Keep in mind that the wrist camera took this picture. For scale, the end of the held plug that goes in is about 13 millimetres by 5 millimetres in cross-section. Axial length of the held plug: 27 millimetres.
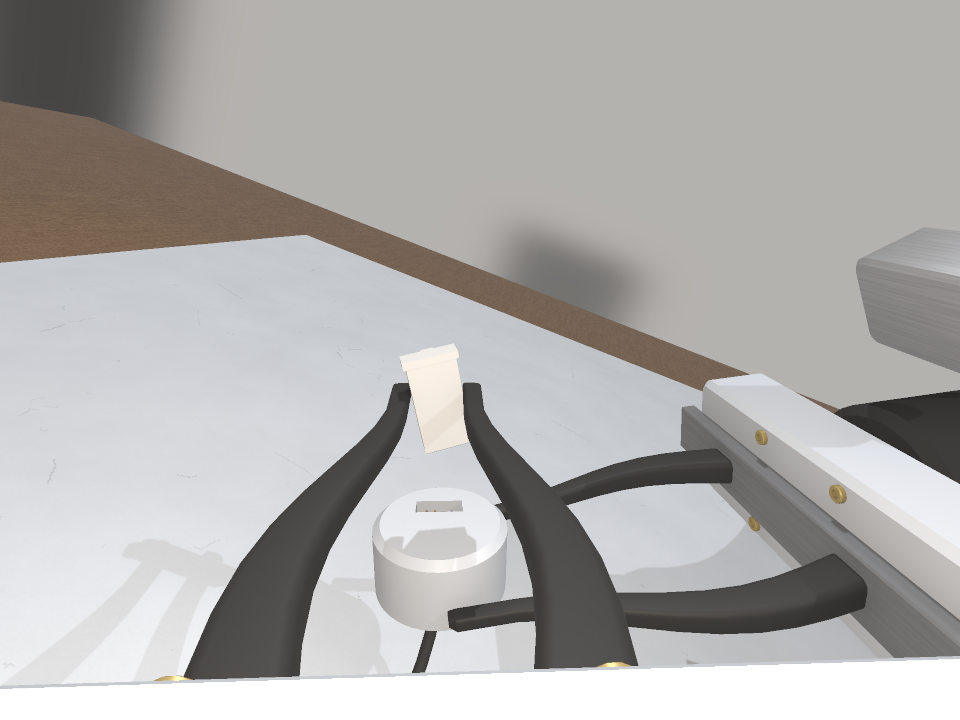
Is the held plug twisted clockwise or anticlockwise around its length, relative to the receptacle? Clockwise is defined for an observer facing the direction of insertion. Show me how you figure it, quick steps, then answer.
Across its tip, its midline runs from (424, 450) to (470, 437)
Matched to the receptacle, that would run from (424, 447) to (471, 440)
So it's rolled about 11° anticlockwise
So: Anticlockwise

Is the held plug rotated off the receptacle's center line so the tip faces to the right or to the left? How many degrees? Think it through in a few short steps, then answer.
Tip at (447, 443)
20 mm back along its center line: (433, 379)
If it were straight, that would be at (447, 375)
The difference has a component of 13.5 px to the left
At about 3.83 px/mm, that's 13.5 / 3.83 = 3.5 mm
Its back end leans asin(3.5 / 20) = 10° that way, so its tip points to the right
So: Right, 10 deg

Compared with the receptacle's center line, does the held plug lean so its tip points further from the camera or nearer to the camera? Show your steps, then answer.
If it were straight, the held plug would be seen about 62° from end-on
It's seen about 58° from end-on
Its back end leans 62 - 58 = 4° nearer to the camera, so its tip points further from the camera
So: Further

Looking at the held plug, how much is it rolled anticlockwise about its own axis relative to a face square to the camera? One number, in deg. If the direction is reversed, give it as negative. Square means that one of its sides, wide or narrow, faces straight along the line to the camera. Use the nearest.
4

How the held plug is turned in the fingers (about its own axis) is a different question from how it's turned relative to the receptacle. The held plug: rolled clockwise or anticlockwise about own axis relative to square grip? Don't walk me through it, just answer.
Anticlockwise

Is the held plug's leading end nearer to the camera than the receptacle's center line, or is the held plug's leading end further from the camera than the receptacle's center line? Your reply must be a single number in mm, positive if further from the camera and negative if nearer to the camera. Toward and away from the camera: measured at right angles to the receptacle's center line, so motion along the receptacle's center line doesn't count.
-3.9

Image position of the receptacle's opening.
(439, 506)

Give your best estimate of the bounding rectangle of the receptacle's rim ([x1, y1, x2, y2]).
[415, 500, 462, 512]

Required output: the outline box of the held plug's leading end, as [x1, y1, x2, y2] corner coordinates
[423, 433, 472, 454]

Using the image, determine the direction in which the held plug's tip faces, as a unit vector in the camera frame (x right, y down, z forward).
[0.16, 0.90, 0.40]

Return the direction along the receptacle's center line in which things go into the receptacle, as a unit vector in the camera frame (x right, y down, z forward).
[-0.01, 0.95, 0.32]

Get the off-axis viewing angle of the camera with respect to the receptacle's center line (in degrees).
56 deg

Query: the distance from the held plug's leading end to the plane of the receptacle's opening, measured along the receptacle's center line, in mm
22.5 mm

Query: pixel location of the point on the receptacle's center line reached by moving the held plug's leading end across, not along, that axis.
(438, 437)

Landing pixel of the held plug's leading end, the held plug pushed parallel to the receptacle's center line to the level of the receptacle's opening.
(448, 513)

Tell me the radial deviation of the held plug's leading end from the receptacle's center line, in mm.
4.7 mm

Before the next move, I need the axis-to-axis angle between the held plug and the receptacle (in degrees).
11 deg
